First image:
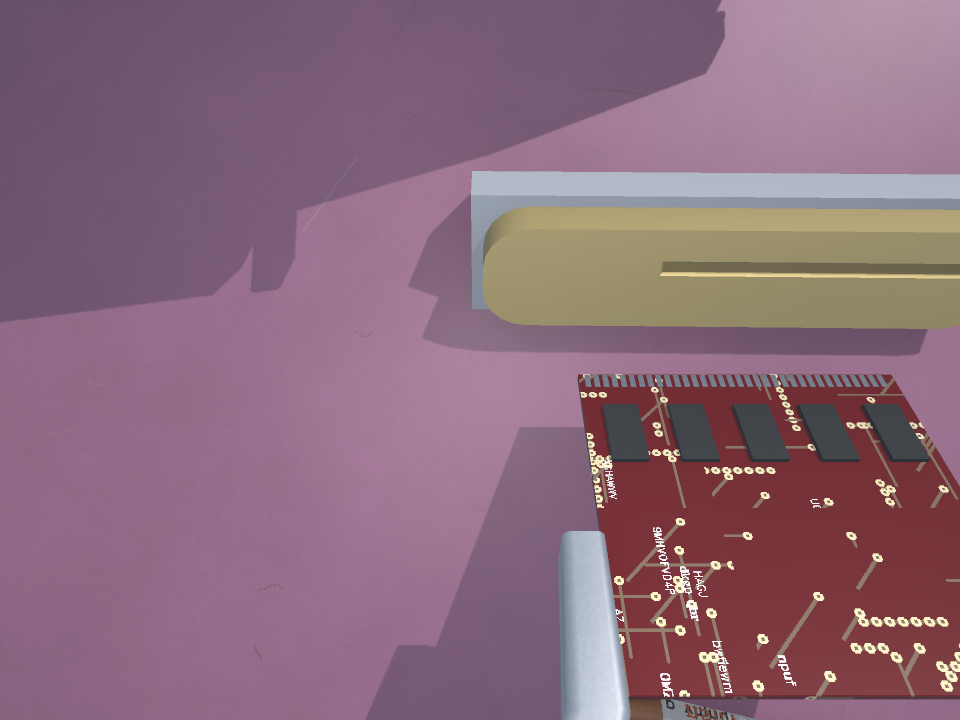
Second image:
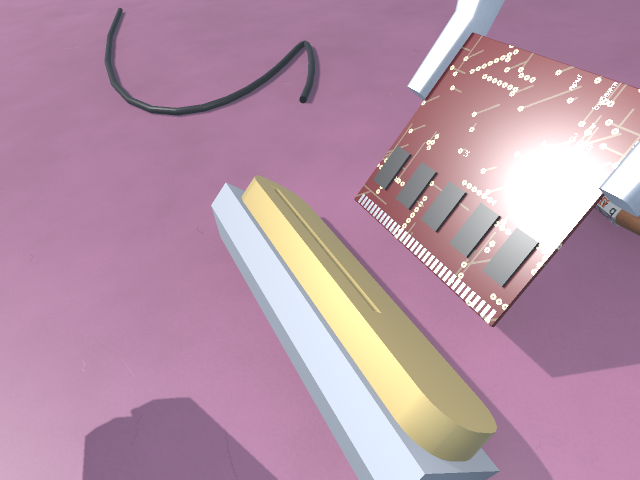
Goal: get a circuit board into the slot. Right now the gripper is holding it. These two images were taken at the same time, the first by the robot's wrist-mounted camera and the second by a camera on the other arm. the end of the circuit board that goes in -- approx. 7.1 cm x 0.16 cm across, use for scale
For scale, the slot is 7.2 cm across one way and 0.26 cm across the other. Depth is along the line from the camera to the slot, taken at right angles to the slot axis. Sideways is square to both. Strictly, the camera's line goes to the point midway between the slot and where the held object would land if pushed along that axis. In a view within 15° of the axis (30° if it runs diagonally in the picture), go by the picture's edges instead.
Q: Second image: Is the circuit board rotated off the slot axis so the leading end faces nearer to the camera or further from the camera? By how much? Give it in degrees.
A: Nearer, 1°

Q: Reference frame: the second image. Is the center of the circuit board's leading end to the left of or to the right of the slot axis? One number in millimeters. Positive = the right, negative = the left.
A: 27.2

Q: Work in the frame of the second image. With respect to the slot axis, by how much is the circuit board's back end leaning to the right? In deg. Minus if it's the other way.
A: 0

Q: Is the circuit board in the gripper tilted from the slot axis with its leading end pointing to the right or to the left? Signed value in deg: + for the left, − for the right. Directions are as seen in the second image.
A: 0

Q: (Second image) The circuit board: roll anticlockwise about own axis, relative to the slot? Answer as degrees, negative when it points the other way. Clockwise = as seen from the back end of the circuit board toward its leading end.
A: 0

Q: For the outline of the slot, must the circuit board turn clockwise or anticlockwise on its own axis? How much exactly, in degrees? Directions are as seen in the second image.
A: 0°
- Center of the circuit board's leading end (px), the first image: (733, 376)
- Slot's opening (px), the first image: (826, 270)
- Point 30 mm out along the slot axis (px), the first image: (882, 364)
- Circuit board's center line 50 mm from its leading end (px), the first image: (810, 581)
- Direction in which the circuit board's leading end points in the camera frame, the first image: [0.00, -0.70, 0.71]
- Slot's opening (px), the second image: (316, 238)
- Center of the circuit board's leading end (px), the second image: (412, 253)
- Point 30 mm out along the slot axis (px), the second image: (371, 162)
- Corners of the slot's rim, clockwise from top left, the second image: (272, 186), (277, 188), (377, 310), (371, 308)
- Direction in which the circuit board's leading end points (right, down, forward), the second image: [-0.56, 0.80, 0.21]
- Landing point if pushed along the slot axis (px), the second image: (385, 288)
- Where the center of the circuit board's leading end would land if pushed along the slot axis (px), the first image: (718, 334)
